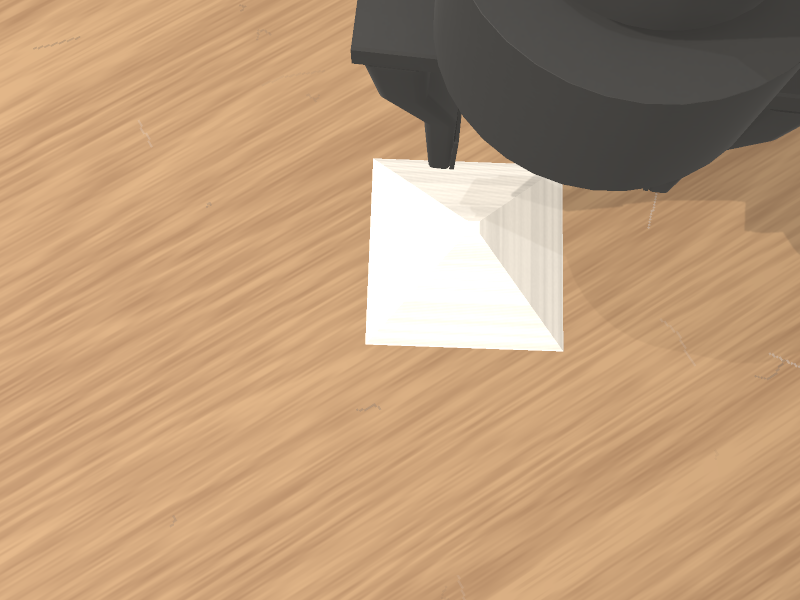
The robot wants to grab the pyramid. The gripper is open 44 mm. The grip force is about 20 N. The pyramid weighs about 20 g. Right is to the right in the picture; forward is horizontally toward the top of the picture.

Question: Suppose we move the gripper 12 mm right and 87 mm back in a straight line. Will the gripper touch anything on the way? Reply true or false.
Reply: false
